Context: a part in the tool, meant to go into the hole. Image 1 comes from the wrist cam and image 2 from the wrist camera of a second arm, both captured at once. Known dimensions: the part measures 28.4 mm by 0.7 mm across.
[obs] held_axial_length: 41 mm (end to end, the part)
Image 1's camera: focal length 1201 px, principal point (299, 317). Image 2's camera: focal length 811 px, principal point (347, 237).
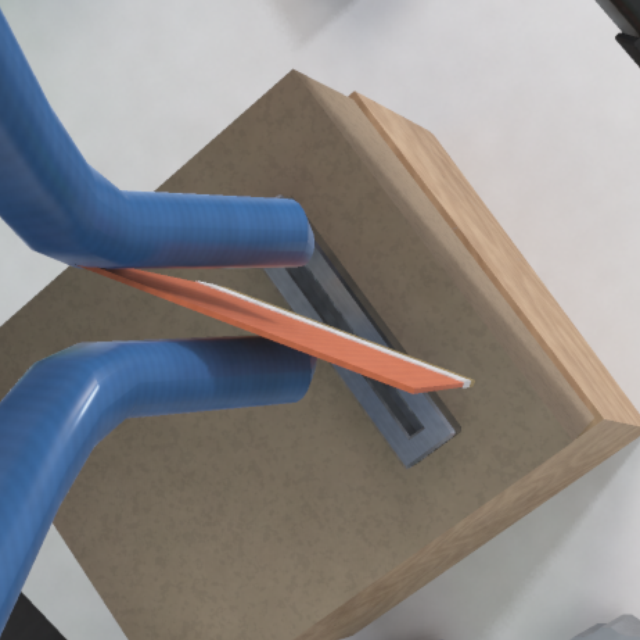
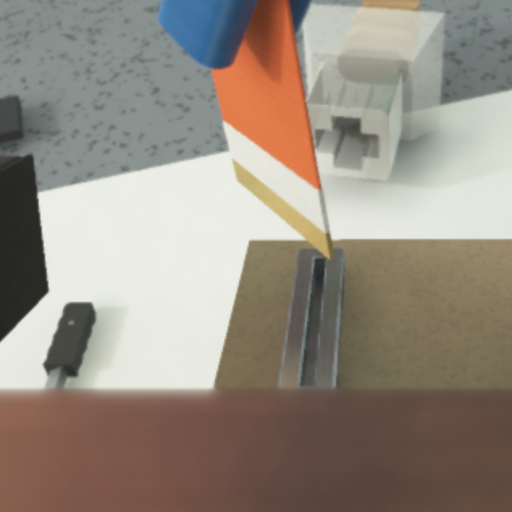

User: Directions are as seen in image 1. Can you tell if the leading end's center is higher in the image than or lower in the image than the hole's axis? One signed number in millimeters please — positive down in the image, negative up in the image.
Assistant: 0.7
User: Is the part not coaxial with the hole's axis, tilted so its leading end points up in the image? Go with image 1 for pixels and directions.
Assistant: No
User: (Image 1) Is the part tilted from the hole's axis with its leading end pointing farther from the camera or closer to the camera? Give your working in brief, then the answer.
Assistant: If it were straight, the part would be seen about 17° from end-on
It's seen about 12° from end-on
Its rear end leans 17 - 12 = 5° closer to the camera, so its leading end points farther from the camera
=> Farther
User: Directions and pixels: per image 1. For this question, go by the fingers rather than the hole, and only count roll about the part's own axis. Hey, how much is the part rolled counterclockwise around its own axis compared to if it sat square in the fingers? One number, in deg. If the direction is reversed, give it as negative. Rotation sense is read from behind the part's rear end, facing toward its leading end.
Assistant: -21
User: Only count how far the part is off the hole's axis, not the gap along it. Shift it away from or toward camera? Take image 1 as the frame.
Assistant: Away
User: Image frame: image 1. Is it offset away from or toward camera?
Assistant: Toward
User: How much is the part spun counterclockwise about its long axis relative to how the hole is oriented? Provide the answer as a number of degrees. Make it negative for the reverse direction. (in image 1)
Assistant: 33
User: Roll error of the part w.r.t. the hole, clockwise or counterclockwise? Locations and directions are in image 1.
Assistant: Counterclockwise
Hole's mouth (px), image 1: (341, 329)
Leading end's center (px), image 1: (346, 335)
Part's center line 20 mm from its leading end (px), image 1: (299, 329)
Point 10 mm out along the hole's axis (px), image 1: (314, 333)
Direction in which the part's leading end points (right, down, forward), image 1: [0.24, 0.04, 0.97]
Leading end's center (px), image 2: (281, 215)
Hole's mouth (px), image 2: (314, 314)
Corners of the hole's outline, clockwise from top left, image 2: (314, 256), (325, 256), (313, 384), (299, 384)
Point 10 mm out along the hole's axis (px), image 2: (310, 257)
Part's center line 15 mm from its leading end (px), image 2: (260, 116)
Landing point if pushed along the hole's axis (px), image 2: (288, 301)
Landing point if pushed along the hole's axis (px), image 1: (383, 330)
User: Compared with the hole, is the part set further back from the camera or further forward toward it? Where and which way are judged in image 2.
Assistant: Further back
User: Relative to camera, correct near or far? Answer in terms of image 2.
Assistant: Near
